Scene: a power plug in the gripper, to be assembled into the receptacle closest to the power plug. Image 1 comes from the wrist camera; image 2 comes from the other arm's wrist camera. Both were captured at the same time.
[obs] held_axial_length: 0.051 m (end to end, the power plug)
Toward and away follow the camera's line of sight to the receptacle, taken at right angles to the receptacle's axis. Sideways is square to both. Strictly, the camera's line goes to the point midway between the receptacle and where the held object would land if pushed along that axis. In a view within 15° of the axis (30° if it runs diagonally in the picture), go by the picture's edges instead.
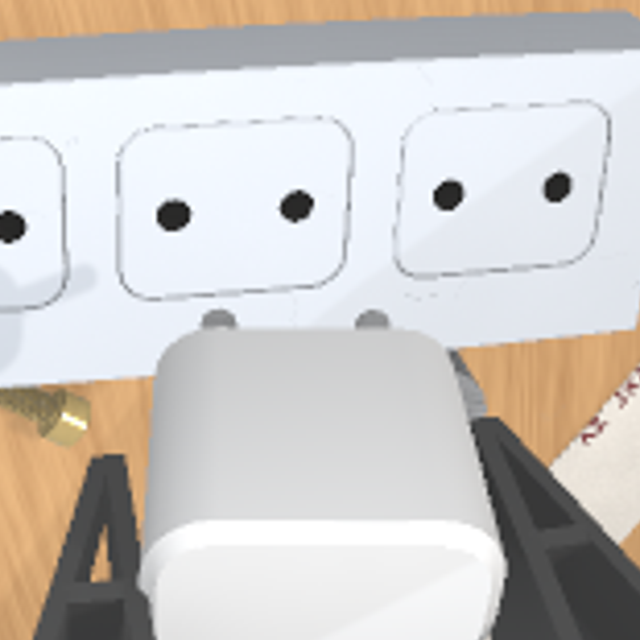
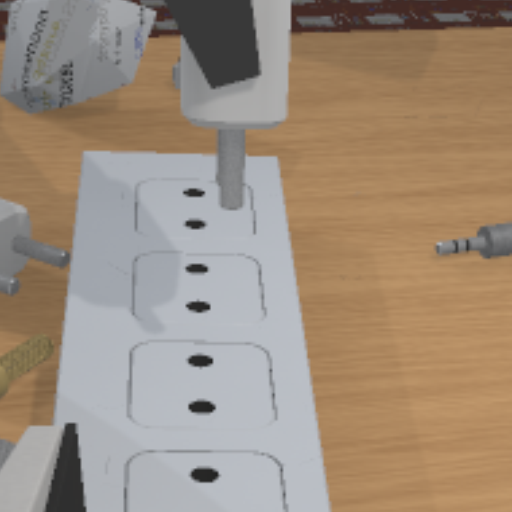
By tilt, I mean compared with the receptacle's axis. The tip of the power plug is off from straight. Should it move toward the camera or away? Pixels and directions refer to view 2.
away
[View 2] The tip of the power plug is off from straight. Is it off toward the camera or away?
toward
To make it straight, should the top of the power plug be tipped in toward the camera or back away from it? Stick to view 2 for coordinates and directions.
It should be tipped 10 degrees in toward the camera.
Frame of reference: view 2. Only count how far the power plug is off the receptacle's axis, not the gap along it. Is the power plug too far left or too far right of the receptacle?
right
